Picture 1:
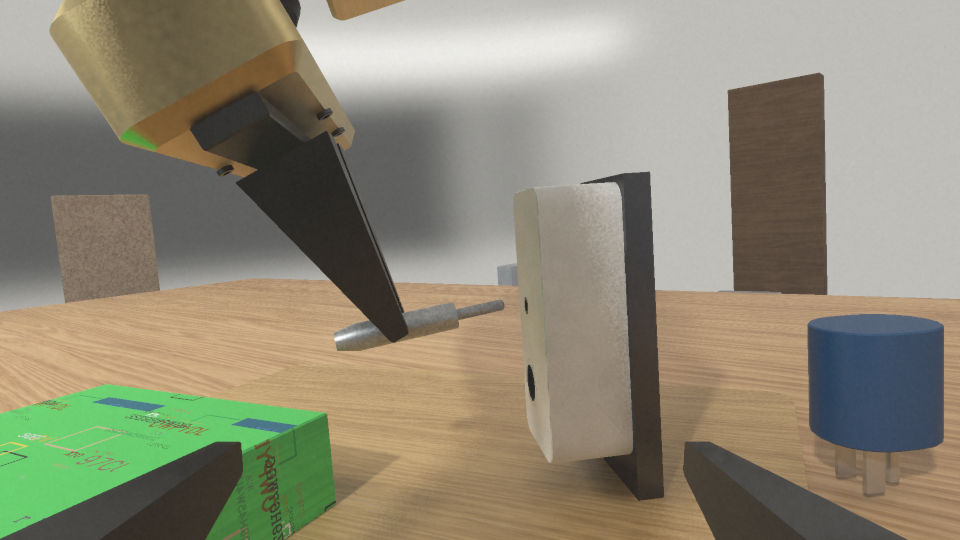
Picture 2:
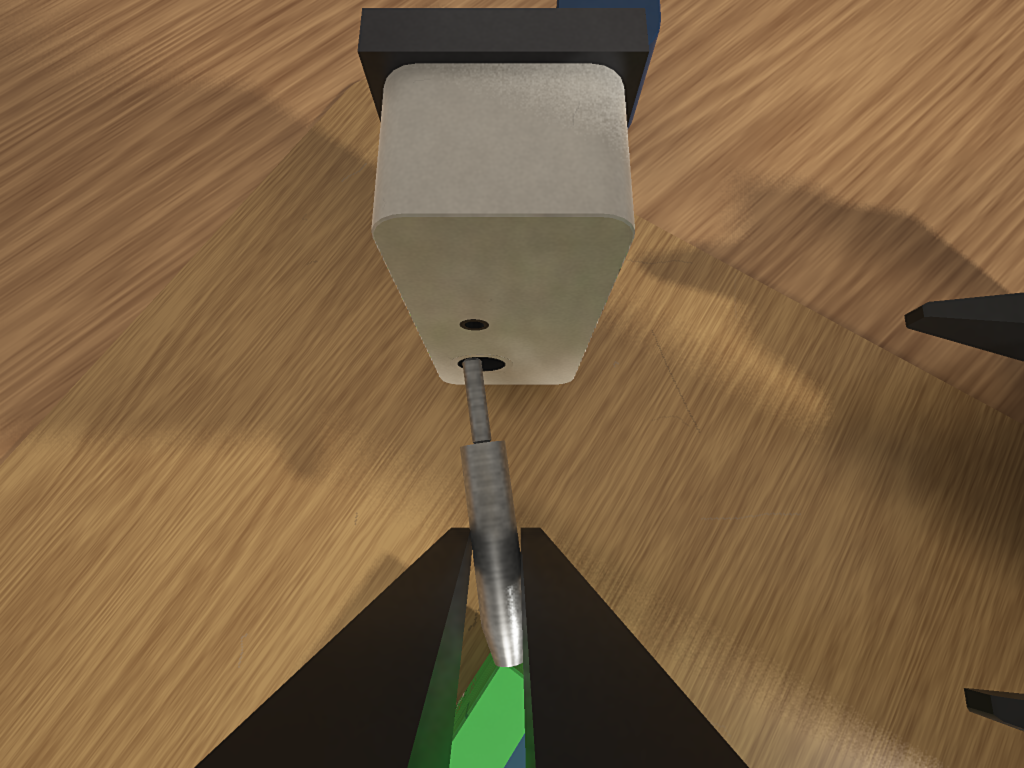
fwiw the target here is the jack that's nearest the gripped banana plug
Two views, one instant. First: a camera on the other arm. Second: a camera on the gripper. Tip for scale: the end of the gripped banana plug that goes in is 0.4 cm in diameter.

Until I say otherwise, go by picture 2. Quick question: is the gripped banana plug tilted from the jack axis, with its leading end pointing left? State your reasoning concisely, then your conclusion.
Leading end at (471, 359)
50 mm back along its center line: (503, 607)
If it were straight, that would be at (465, 616)
The difference has a component of 38.7 px right
At about 5.27 px/mm, that's 38.7 / 5.27 = 7.3 mm
Its tail end leans asin(7.3 / 50) = 8° that way, so its leading end points left
Final answer: yes

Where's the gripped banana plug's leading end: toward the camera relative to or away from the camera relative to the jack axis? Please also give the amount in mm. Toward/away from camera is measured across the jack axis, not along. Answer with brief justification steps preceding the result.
Picture 2: leading end at (471, 359), jack at (474, 324)
Picture 1: leading end at (503, 304), jack at (526, 305)
Let g be the gap along the axis, d the offset away from picture 2's camera, and s the offset to the right in picture 2
s ≈ -0.5 mm
In picture 2 it looks 7.3 mm out along the axis: 0.93 g + 0.37 d = 7.3
In picture 1 it looks -1.2 mm across the axis (down is positive): 0.97 d + 0.24 s = -1.2
Solving: g = 8.3 mm, d = -1.1 mm
Final answer: 1.1 mm toward

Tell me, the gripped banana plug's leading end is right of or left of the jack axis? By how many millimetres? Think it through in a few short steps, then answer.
Leading end at (471, 359), jack at (474, 324)
Gap along the axis ≈ 8.3 mm
Pushed straight in, it lands at (472, 322)
Its miss has a component of 2.1 px left
Scale that way ≈ 4.61 px/mm
Offset = 2.1 / 4.61 = 0.5 mm
Final answer: 0.5 mm left

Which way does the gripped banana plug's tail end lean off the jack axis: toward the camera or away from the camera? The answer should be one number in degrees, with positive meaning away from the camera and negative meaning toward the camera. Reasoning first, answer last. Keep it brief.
If it were straight, the gripped banana plug would be seen about 72° from end-on
It's seen about 78° from end-on
Its tail end leans 78 - 72 = 6° away from the camera, so its leading end points toward the camera
Final answer: 6
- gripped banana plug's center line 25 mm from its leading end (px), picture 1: (435, 319)
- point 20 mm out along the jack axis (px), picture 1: (471, 310)
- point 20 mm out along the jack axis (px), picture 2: (472, 414)
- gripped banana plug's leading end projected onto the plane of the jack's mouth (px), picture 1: (525, 302)

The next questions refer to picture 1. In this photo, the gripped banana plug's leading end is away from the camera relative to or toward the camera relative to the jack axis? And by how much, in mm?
0.2 mm away
